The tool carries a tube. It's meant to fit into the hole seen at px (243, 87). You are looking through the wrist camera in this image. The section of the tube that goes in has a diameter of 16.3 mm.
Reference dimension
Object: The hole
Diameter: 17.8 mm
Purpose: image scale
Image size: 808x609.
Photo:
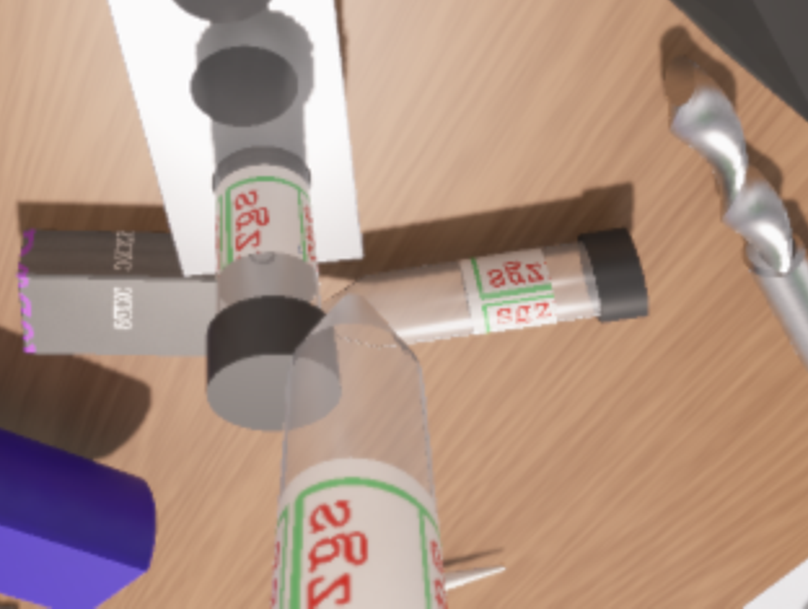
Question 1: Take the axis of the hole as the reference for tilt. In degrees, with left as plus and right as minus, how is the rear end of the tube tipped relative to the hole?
+4.9°
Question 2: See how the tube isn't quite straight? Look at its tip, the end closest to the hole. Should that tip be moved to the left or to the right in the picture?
Left
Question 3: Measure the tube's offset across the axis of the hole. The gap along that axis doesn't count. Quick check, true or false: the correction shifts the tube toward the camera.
True
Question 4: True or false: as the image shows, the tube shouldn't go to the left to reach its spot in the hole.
False
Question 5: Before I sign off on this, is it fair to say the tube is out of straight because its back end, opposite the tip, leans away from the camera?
No
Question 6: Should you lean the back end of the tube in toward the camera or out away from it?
away
